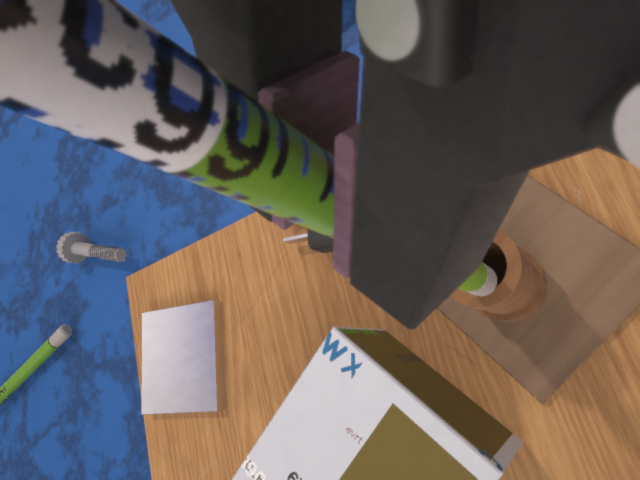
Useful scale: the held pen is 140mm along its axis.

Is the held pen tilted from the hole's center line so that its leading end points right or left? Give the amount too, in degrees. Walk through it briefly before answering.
Leading end at x=481, y=281
50 mm back along its center line: x=422, y=248
If it were straight, that would be at x=424, y=250
The difference has a component of 1.6 px left
At about 5.76 px/mm, that's 1.6 / 5.76 = 0.3 mm
Its rear end leans asin(0.3 / 50) = 0° that way
Final answer: 0°

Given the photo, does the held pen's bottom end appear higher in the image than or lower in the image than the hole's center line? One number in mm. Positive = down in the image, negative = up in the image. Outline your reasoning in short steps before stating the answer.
Leading end at x=481, y=281, hole at x=477, y=265
Gap along the axis ≈ 3.3 mm
Pushed straight in, it lands at x=484, y=282
Its miss has a component of 17.3 px down in the image
Scale that way ≈ 3.74 px/mm
Offset = 17.3 / 3.74 = 4.6 mm
Final answer: 4.6

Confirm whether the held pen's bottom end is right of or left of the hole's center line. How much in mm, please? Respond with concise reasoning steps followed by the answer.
Leading end at x=481, y=281, hole at x=477, y=265
Gap along the axis ≈ 3.3 mm
Pushed straight in, it lands at x=484, y=282
Its miss has a component of 5.7 px right
Scale that way ≈ 3.88 px/mm
Offset = 5.7 / 3.88 = 1.5 mm
Final answer: Right, 1.5 mm
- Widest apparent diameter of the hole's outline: 58 px
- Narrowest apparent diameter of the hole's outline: 55 px
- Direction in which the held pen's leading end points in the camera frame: [0.49, 0.18, 0.85]
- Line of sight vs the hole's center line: 13°
